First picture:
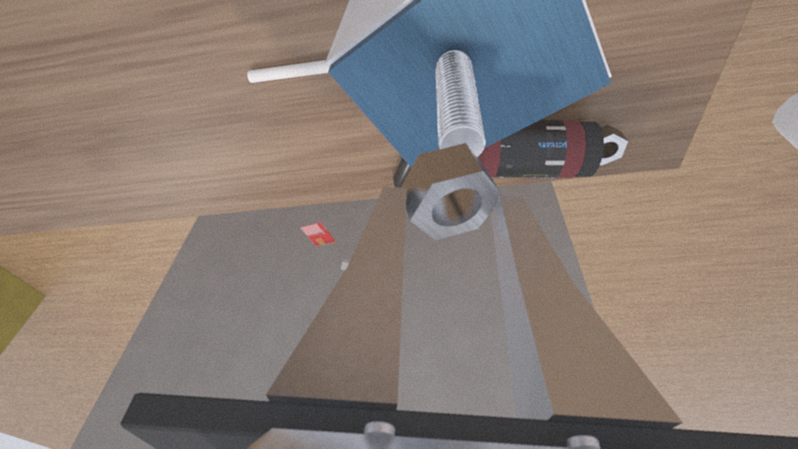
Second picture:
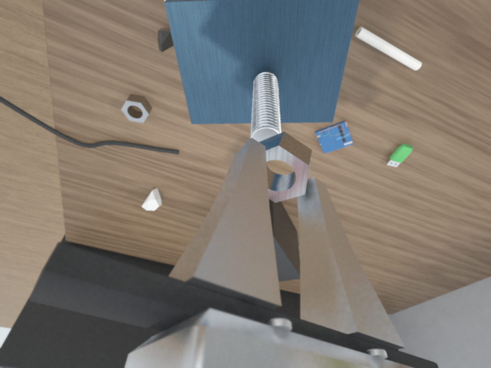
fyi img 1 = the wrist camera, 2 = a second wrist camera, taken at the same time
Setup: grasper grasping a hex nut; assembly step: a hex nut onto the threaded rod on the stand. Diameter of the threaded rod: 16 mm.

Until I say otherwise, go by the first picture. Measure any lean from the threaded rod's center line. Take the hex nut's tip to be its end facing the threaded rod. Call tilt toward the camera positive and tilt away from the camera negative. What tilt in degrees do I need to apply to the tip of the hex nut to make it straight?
-4.5°

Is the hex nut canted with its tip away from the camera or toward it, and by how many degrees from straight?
Tip toward the camera, 4.5°

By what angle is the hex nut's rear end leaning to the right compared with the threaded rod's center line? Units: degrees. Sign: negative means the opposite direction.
16.5

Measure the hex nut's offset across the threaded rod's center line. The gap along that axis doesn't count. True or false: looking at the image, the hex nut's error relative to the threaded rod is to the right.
False

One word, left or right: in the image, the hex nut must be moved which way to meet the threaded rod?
right

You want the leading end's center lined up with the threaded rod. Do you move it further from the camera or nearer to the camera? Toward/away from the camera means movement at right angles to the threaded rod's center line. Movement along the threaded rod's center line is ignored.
nearer
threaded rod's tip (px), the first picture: (462, 145)
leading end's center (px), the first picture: (442, 178)
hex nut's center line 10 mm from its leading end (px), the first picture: (453, 200)
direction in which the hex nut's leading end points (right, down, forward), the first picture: [-0.25, -0.73, 0.64]
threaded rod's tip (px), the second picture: (266, 140)
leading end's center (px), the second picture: (282, 160)
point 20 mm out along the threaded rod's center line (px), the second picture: (266, 168)
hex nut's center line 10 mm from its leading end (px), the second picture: (278, 171)
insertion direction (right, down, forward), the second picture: [0.05, -0.73, 0.68]
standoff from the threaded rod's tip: 14 mm
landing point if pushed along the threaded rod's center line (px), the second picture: (281, 142)
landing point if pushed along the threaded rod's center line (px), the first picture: (441, 153)

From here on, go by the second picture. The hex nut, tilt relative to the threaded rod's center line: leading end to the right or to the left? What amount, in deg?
right, 12.0 degrees
